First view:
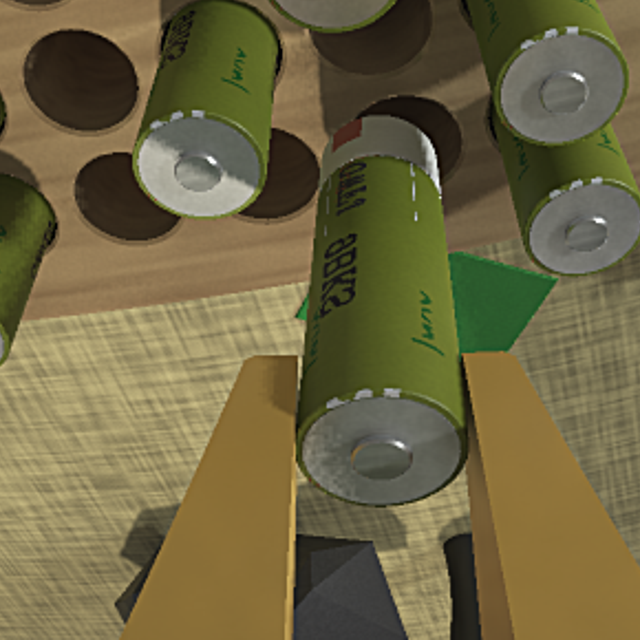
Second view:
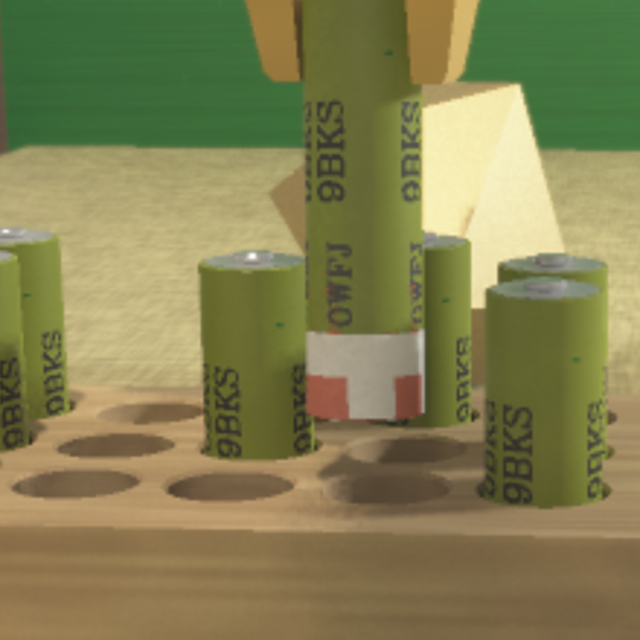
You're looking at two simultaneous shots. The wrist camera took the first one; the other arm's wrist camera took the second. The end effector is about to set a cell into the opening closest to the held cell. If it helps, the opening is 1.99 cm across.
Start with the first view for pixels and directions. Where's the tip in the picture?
(378, 165)
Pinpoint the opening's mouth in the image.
(403, 147)
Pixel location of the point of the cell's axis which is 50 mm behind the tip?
(381, 366)
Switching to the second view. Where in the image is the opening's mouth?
(385, 486)
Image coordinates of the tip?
(365, 415)
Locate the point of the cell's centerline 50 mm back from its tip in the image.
(363, 93)
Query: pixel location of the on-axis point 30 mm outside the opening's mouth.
(382, 297)
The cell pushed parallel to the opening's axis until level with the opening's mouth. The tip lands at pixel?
(366, 478)
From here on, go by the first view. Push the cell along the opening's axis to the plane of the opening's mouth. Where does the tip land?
(376, 130)
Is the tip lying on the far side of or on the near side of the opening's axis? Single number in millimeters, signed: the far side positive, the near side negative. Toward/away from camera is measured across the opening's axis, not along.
-4.1
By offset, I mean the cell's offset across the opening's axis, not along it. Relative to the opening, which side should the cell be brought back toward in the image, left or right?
Right
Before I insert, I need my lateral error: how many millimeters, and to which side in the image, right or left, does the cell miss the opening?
4.3 mm, left
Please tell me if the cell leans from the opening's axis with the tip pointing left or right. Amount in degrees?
right, 1.4°
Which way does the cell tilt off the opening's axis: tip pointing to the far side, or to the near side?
far side
